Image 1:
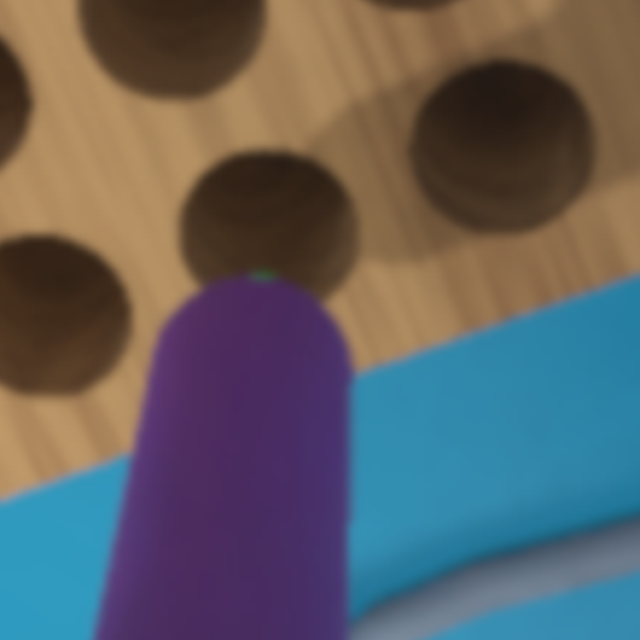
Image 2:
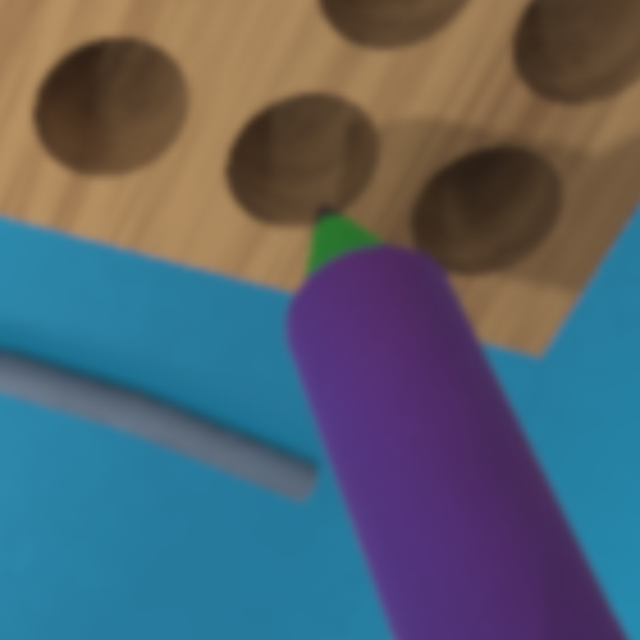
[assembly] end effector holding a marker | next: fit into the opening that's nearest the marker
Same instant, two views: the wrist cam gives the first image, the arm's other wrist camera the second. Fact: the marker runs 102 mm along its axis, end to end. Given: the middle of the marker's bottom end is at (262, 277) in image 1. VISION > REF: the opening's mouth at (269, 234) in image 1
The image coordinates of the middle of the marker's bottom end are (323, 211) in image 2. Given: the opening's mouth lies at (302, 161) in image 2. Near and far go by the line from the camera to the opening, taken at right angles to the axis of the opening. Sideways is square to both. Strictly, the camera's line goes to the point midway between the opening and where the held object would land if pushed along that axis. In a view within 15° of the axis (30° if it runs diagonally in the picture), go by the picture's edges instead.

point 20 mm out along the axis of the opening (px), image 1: (258, 325)
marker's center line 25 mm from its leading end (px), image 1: (248, 405)
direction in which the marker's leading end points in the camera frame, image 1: [0.03, -0.38, 0.92]
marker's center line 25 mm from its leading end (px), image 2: (385, 354)
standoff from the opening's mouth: 10 mm
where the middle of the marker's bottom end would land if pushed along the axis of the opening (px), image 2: (302, 160)
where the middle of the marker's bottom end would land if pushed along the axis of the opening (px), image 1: (267, 233)

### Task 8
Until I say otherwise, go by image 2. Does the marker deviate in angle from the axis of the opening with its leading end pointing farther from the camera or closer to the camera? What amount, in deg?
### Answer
0°

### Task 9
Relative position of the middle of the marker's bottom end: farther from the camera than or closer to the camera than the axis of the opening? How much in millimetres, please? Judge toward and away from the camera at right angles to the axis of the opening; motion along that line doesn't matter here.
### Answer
0 mm

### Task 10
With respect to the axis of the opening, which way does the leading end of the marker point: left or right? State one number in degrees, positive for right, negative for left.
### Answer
0
